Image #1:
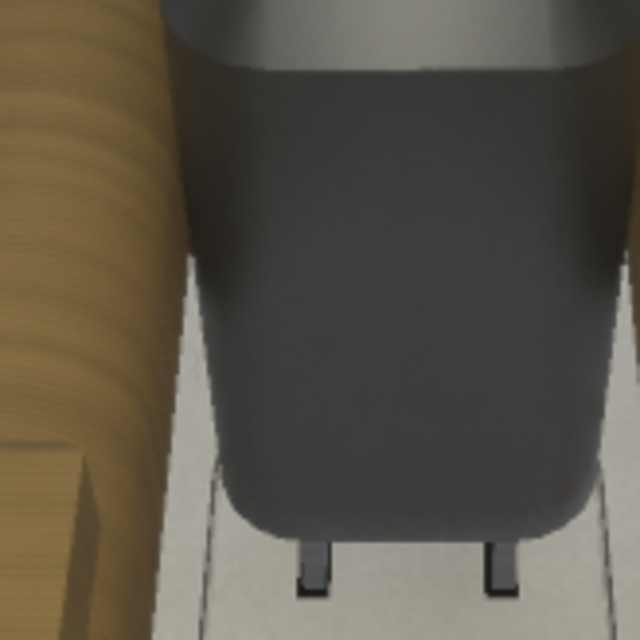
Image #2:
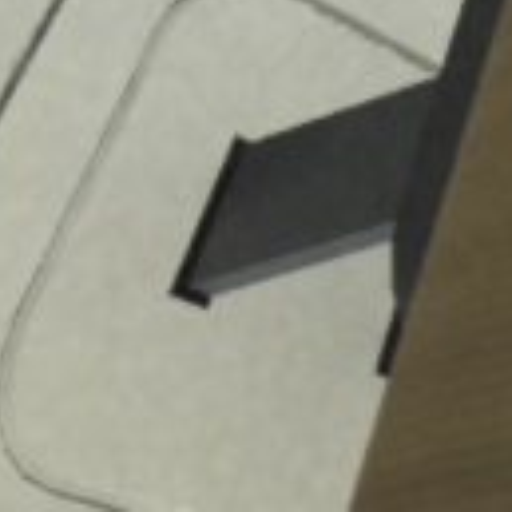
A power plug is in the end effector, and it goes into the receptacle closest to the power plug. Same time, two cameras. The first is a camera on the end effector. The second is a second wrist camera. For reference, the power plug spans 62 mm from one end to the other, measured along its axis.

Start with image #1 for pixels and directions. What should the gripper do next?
It's lined up and straight, so guide it straight in.
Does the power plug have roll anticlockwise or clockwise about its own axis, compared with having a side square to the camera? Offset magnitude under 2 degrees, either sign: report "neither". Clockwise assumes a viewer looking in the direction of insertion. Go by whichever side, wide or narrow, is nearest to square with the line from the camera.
neither
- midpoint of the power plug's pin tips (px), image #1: (409, 549)
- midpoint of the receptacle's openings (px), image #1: (407, 550)
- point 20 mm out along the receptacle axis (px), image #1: (407, 386)
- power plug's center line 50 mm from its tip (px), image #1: (408, 51)
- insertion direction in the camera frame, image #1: [0.00, 0.72, 0.69]
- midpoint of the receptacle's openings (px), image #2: (322, 261)
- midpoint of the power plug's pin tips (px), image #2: (325, 262)
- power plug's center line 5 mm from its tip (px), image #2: (397, 239)
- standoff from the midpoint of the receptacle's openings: 0.2 mm
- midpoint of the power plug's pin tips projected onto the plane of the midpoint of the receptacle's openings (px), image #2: (323, 262)
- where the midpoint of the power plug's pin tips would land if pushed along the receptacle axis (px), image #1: (409, 550)
